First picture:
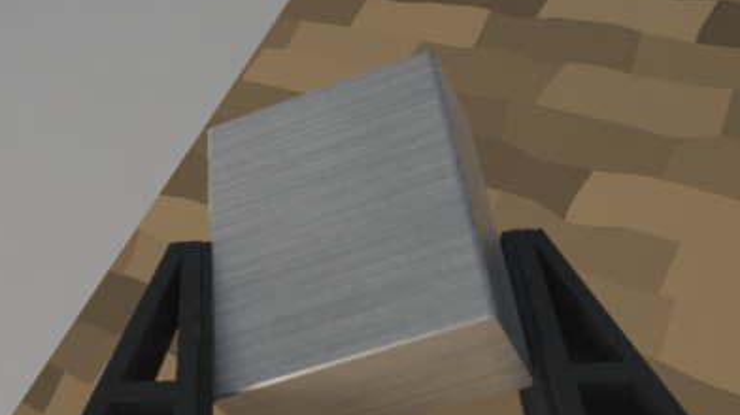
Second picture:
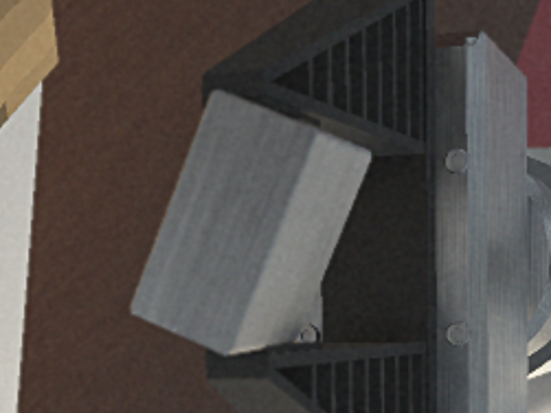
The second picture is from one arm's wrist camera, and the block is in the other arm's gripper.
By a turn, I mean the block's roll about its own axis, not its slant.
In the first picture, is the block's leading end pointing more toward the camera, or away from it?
away
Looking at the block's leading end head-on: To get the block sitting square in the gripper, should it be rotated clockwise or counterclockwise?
counterclockwise
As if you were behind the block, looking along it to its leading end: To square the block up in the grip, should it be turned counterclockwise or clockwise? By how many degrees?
24° clockwise
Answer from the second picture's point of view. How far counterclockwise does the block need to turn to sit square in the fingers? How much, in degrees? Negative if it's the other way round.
+24
